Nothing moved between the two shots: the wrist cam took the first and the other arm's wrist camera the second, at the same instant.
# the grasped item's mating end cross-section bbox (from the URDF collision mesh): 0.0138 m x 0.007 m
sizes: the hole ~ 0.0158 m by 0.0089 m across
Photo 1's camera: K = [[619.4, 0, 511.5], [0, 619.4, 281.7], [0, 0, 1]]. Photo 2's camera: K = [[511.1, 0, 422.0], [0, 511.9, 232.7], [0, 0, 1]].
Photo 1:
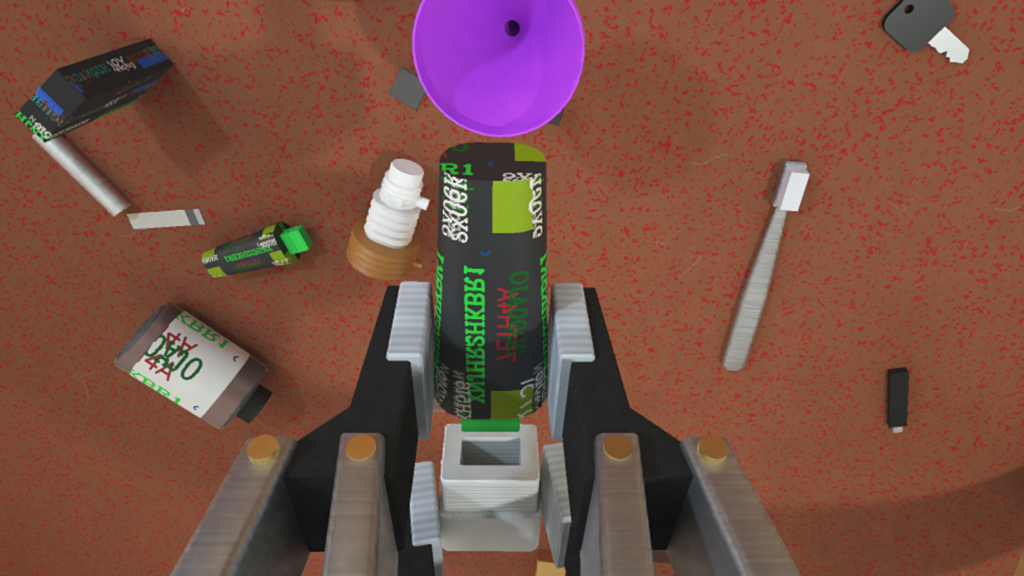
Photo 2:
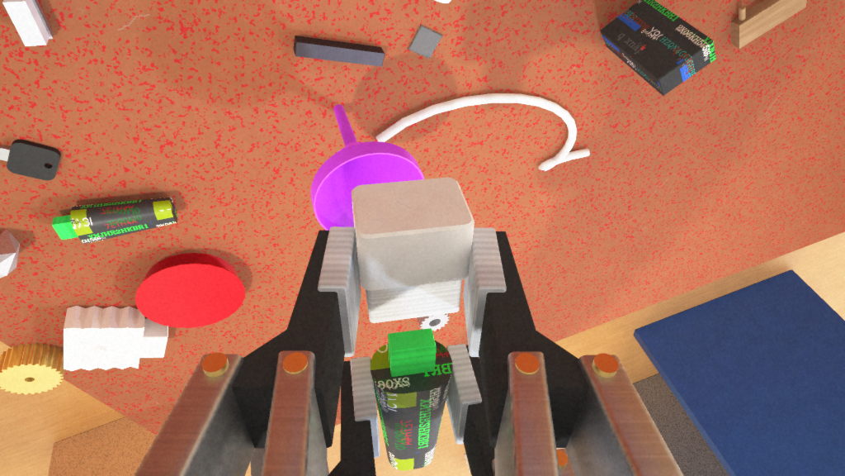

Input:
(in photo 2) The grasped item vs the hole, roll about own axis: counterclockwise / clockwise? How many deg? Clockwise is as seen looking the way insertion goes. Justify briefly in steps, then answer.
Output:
Across its leading end, its midline runs from (390, 342) to (433, 336)
Matched to the hole, that would run from (390, 342) to (432, 336)
So it's rolled about 1° counterclockwise
Answer: 1 degree counterclockwise

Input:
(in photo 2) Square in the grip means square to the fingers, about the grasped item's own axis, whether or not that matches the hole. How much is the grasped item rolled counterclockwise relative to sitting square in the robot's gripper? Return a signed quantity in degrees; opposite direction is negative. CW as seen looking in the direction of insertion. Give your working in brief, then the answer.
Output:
Across its leading end, its midline runs from (390, 342) to (433, 336)
Square in the fingers, that would run from (390, 342) to (433, 336)
So it's rolled about 0°
Answer: 0

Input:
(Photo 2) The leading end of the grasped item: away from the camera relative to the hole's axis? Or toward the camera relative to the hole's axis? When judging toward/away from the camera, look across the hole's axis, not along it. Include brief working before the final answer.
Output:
Photo 2: leading end at (411, 339), hole at (410, 294)
Photo 1: leading end at (490, 420), hole at (490, 450)
Let g be the gap along the axis, d the offset away from photo 2's camera, and s the offset to the right in photo 2
s ≈ 0.6 mm
In photo 2 it looks 13.6 mm out along the axis: 0.68 g - 0.73 d = 13.6
In photo 1 it looks 7.1 mm out along the axis: 0.59 g + 0.8 d - 0.13 s = 7.1
Solving: g = 16.5 mm, d = -3.2 mm
Answer: toward

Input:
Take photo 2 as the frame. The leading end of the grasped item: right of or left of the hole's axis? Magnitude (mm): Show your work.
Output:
Leading end at (411, 339), hole at (410, 294)
Gap along the axis ≈ 16.5 mm
Pushed straight in, it lands at (412, 302)
Its miss has a component of 2.1 px right
Scale that way ≈ 3.5 px/mm
Offset = 2.1 / 3.5 = 0.6 mm
Answer: 0.6 mm right
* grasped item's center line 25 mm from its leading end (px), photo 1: (491, 347)
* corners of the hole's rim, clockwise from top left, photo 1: (461, 436), (520, 437), (520, 465), (459, 465)
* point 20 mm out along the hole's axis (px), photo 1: (491, 400)
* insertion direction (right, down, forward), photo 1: [-0.03, 0.78, 0.63]
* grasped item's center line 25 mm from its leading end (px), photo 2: (411, 386)
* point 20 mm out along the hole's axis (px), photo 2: (409, 338)
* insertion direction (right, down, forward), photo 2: [0.02, -0.76, -0.65]
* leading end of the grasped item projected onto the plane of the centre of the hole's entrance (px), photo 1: (490, 461)
